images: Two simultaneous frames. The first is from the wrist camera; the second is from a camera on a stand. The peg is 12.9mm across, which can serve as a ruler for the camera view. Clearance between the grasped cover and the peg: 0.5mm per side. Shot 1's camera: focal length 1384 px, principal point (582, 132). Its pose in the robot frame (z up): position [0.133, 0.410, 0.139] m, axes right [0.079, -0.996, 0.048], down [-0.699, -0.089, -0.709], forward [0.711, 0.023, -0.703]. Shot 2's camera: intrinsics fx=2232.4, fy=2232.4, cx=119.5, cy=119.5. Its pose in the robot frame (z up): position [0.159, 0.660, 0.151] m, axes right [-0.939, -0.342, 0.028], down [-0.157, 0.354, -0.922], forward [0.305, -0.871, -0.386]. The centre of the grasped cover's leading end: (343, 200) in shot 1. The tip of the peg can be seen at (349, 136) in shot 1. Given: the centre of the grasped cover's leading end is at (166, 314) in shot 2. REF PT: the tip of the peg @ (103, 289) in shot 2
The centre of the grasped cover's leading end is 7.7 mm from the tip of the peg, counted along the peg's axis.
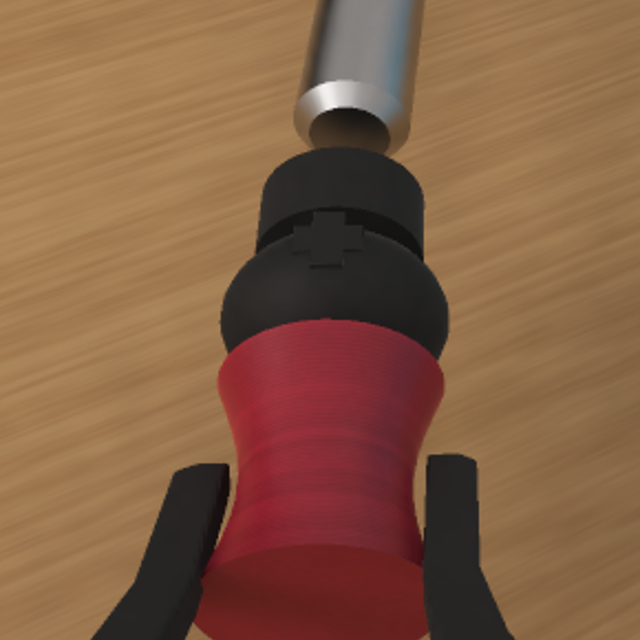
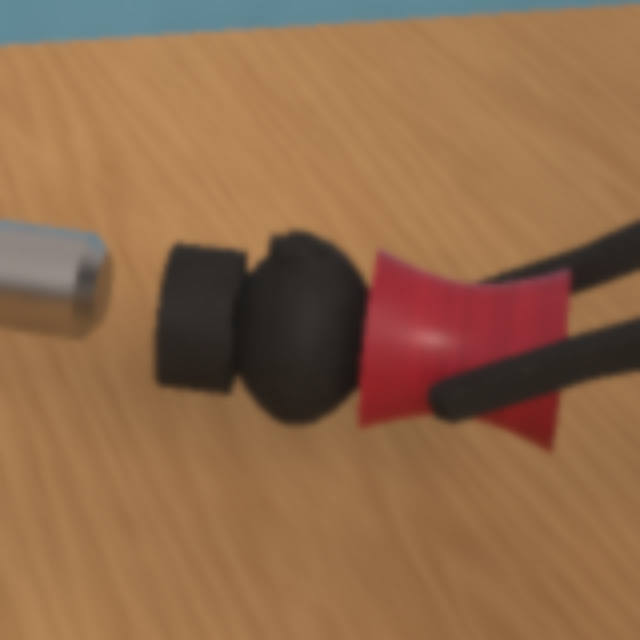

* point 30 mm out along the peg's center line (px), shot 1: (313, 361)
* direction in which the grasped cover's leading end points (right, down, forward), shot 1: [-0.08, -0.71, 0.70]
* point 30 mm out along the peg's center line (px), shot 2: (355, 326)
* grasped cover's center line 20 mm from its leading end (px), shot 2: (335, 334)
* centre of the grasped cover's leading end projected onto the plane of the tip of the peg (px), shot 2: (103, 304)
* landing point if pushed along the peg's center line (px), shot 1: (351, 149)

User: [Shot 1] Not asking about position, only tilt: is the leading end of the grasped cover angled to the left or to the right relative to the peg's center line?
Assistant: left

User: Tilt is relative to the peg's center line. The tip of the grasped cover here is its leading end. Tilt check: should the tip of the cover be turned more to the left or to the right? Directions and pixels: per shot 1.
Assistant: right

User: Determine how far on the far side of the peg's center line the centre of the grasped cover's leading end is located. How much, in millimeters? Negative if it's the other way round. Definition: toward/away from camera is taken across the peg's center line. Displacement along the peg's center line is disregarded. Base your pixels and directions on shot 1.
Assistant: 2.0
